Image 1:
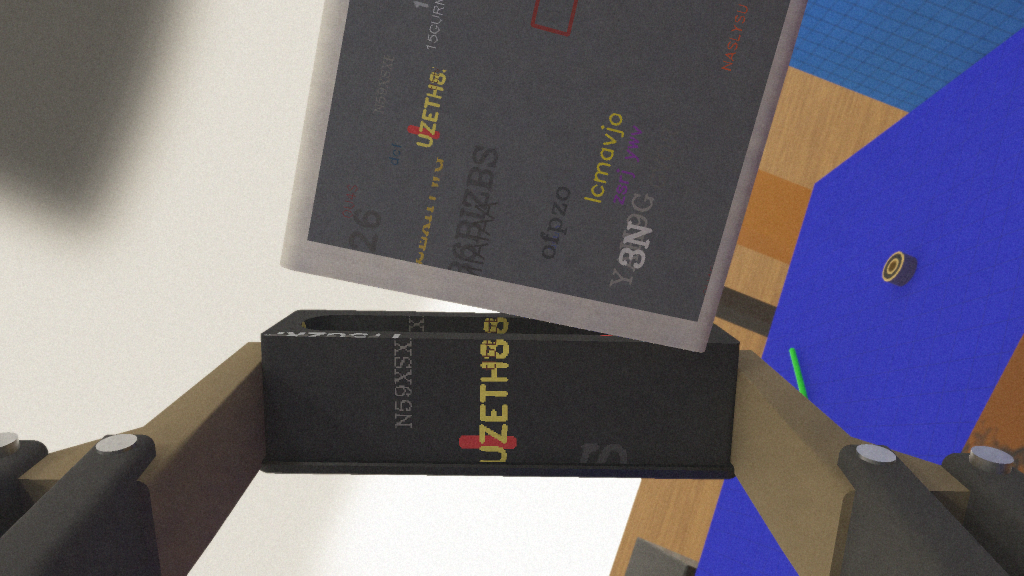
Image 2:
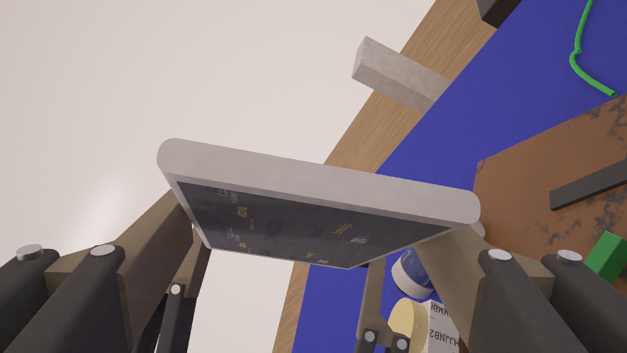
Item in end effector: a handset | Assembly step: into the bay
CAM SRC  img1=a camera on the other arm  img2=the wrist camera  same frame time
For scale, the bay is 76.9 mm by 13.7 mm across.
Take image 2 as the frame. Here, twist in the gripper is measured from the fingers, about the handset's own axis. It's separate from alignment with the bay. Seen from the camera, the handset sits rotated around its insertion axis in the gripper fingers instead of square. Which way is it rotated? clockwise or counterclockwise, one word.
clockwise

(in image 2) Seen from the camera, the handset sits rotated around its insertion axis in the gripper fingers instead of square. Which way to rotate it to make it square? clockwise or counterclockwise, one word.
counterclockwise

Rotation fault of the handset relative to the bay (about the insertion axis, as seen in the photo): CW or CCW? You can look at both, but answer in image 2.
CCW

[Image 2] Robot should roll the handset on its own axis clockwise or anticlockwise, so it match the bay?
clockwise

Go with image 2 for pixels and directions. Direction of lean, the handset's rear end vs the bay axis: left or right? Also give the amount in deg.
11° right

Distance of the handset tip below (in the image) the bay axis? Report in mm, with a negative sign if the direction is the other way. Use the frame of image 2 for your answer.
18.6

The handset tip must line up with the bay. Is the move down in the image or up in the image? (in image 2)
up

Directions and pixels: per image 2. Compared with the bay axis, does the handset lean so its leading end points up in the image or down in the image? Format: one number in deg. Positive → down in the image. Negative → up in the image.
-3

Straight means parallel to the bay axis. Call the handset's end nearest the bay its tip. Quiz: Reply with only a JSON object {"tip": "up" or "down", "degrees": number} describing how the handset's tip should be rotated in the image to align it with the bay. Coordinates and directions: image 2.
{"tip": "down", "degrees": 3}
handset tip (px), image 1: (501, 307)
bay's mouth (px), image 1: (501, 324)
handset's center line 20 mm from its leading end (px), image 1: (529, 187)
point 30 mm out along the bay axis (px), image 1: (504, 168)
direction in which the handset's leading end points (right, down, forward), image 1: [-0.23, 0.96, 0.17]
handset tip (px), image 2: (281, 251)
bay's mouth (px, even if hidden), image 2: (292, 217)
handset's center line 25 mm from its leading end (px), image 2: (286, 243)
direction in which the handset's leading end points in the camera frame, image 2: [-0.16, 0.31, 0.94]
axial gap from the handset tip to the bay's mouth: 7.4 mm
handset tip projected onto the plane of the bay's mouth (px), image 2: (282, 254)
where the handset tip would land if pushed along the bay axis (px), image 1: (500, 351)

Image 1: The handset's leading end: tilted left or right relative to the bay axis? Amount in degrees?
12° left

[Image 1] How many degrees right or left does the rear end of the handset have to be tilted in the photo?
12° left.
